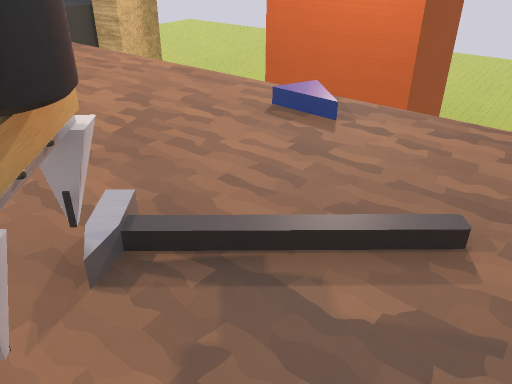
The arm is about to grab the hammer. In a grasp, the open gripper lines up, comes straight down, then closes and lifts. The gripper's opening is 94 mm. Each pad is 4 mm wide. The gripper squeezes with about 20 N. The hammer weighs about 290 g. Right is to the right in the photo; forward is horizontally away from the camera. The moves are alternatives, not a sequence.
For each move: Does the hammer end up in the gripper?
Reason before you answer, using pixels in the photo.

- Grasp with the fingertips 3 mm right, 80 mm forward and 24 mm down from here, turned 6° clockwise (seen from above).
Open fingertips: (77, 273) and (125, 197)
Their height above the table: 4 mm
Way in: clear.
The fingers overlap it by 18 mm from their tips.
They meet a corner or a slope.
That's too steep for friction to hold.
Answer: No

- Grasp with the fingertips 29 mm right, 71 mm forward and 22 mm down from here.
Open fingertips: (149, 200) and (125, 280)
Their height above the table: 6 mm
Way in: clear.
The fingers overlap it by 10 mm from their tips.
Width at the pads: 19 mm
Once gripped, the pads press on it head-on.
Weight: about 290 g
Center of mass: (139, 228), 2 mm horizontally from the middle of where it's gripped
The pads can hold that.
Answer: Yes

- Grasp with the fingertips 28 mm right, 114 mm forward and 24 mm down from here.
Open fingertips: (159, 177) and (140, 240)
Their height above the table: 4 mm
Way in: a finger hits the hammer at (141, 227).
Answer: No

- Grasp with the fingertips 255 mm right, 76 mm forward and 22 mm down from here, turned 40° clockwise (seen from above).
Open fingertips: (445, 267) and (482, 205)
Their height above the table: 6 mm
Way in: clear.
The fingers overlap it by 10 mm from their tips.
They only catch its edge, so the first finger pushes it aside.
Answer: No
